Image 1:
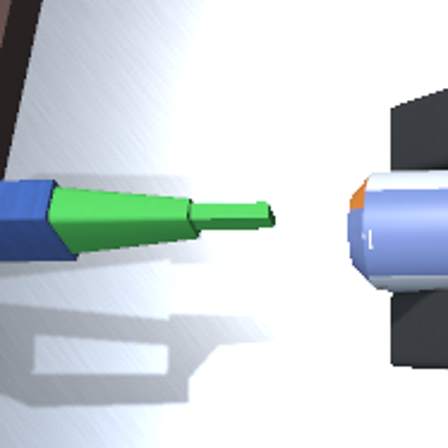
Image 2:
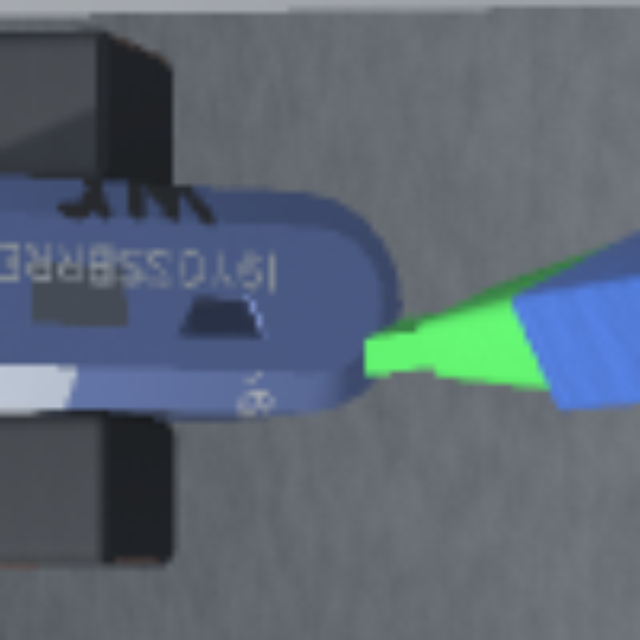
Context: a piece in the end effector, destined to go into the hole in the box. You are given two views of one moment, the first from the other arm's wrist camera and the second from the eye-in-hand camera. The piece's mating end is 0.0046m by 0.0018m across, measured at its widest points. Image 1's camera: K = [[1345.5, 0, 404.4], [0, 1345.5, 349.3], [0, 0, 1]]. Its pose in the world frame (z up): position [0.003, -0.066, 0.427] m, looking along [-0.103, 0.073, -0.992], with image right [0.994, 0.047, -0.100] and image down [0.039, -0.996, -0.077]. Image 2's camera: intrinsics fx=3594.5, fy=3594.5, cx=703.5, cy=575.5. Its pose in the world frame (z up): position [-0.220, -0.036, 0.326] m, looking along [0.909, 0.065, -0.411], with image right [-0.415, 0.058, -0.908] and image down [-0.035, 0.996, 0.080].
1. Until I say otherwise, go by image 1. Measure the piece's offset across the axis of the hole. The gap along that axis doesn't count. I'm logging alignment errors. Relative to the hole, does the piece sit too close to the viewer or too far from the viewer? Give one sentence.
It sits too far from the viewer.

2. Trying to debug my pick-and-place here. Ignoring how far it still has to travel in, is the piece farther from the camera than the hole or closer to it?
Farther

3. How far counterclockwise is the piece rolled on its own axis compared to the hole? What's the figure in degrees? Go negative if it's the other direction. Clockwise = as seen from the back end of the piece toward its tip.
26.6

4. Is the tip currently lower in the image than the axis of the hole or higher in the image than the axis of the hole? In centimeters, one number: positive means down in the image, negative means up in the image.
-0.20

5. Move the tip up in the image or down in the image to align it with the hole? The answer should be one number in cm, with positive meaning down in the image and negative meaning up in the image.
0.20

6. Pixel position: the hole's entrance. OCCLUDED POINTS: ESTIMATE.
x=379, y=231

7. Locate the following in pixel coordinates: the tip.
x=272, y=217

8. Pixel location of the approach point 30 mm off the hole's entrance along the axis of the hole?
x=148, y=234

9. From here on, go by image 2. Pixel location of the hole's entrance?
x=222, y=316

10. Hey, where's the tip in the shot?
x=390, y=343

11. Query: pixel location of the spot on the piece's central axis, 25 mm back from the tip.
x=597, y=312

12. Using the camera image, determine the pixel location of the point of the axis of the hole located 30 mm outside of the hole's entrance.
x=438, y=276

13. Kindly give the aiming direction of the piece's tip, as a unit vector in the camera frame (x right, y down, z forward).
[-0.48, 0.00, 0.88]

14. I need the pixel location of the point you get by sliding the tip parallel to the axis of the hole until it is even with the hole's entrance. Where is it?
x=287, y=359

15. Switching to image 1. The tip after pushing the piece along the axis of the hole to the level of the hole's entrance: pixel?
x=385, y=215

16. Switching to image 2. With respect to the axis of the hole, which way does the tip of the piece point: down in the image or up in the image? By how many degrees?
0.0°

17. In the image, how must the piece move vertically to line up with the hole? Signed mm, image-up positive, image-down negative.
+3.1 mm
